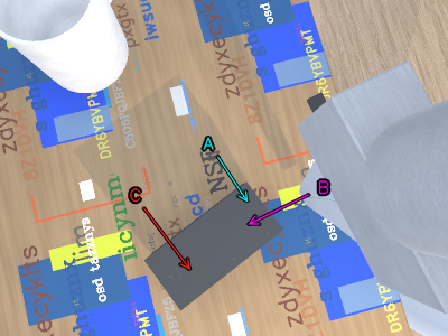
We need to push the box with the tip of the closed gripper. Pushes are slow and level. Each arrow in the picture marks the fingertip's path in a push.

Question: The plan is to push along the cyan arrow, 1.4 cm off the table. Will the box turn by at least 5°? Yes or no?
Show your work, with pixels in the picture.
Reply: The push goes from [217, 156] to [246, 201].
In the picture, it goes mostly down.
The center of mass is at [213, 242].
The push's line passes right of the center of mass.
Pushing down, right of the center of mass, turns it clockwise.
Answer: Yes
